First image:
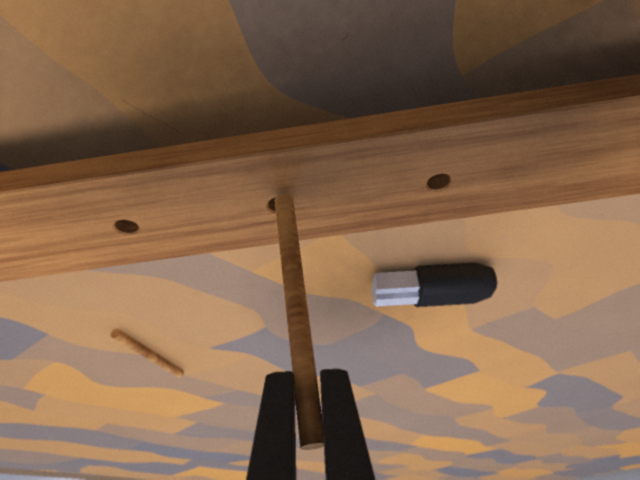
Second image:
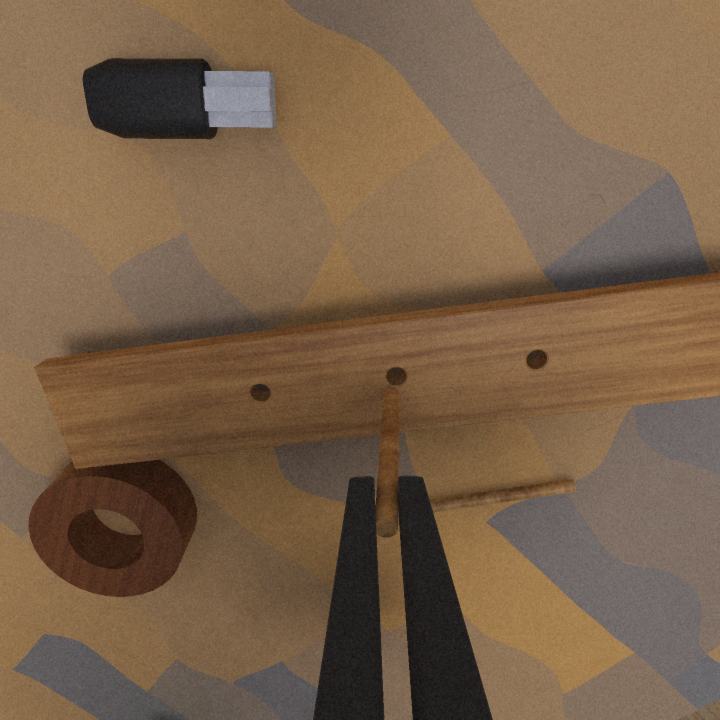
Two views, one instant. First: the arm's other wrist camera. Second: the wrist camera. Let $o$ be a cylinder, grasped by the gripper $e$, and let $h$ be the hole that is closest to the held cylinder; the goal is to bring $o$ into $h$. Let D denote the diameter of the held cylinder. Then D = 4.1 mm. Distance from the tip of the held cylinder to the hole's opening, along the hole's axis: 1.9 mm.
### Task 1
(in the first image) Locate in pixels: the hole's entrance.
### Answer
(279, 205)
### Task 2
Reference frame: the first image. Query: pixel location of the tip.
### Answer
(284, 199)
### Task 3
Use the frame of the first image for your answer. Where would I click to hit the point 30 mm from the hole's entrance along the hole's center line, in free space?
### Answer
(283, 326)
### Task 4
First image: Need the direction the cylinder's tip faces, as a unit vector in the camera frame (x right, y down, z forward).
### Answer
[-0.13, -0.81, 0.57]
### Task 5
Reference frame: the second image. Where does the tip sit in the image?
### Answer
(391, 395)
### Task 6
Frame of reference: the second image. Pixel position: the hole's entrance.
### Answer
(396, 377)
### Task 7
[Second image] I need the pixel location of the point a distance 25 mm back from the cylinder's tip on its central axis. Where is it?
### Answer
(389, 446)
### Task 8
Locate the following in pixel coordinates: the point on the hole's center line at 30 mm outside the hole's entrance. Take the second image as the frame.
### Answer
(403, 437)
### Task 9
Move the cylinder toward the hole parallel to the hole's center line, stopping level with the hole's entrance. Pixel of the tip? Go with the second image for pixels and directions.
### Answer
(391, 391)
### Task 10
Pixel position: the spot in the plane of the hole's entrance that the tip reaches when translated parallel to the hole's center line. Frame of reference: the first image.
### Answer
(283, 193)
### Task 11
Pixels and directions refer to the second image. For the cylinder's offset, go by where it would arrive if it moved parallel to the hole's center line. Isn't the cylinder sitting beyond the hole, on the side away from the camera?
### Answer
Yes
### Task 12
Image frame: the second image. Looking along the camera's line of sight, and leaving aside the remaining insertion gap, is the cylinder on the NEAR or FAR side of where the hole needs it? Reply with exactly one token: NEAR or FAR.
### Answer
FAR
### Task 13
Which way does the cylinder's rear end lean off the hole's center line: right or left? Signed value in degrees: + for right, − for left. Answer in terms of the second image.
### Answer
-3
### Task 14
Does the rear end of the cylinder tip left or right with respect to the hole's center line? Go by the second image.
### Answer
left
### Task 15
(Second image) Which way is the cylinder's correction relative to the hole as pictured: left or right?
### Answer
Right
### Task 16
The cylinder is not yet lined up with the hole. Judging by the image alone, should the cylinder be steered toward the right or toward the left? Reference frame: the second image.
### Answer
Toward the right
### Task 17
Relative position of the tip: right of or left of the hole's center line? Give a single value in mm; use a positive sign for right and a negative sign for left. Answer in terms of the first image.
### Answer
1.1
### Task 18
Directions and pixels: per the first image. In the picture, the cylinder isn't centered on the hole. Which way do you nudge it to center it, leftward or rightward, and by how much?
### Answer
Leftward, 1.1 mm
